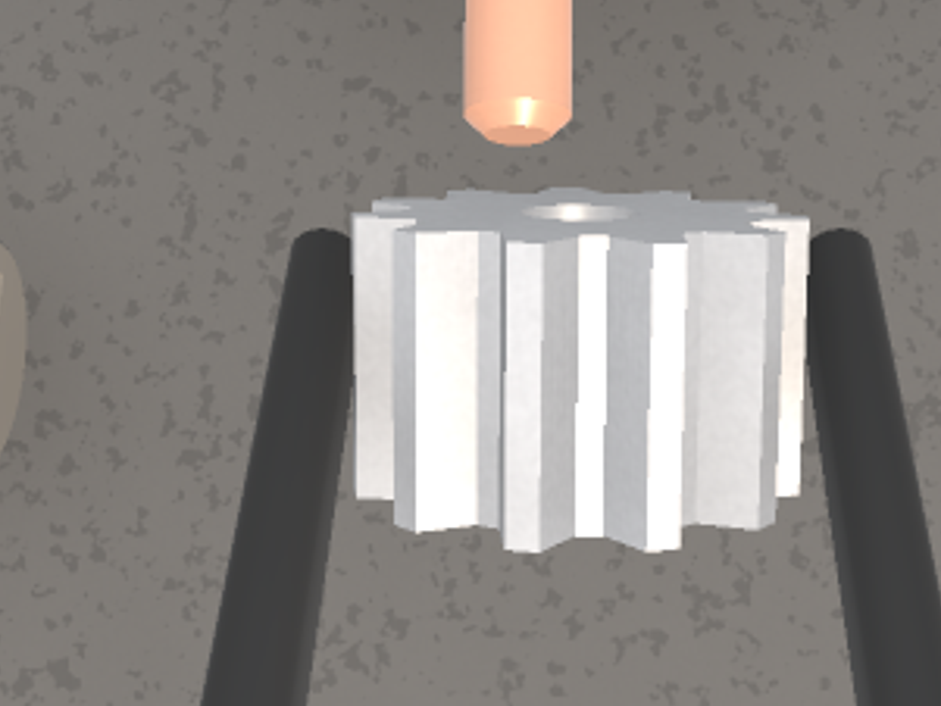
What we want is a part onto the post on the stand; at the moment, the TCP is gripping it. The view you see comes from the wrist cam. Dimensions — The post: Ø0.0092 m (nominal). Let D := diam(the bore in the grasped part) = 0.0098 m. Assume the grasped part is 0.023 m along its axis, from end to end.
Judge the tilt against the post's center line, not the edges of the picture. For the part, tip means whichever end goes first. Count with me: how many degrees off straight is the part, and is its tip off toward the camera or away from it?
22 degrees, toward the camera.
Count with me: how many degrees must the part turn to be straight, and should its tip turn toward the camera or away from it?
22 degrees, away from the camera.
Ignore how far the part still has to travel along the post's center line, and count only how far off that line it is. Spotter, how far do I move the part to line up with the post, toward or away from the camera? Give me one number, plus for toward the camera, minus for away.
-5 mm
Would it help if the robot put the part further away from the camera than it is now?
Yes
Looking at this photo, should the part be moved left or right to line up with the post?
It should be moved left.
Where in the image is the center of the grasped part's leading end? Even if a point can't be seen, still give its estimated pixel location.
(580, 212)
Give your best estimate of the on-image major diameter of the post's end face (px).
66
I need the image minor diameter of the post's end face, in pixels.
20
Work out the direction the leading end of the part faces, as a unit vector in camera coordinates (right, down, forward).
[0.02, -0.99, -0.16]
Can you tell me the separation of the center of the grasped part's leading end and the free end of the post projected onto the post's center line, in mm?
8
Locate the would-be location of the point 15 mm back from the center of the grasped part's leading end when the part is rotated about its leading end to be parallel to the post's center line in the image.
(580, 396)
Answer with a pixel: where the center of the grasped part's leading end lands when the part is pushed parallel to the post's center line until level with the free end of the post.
(580, 116)
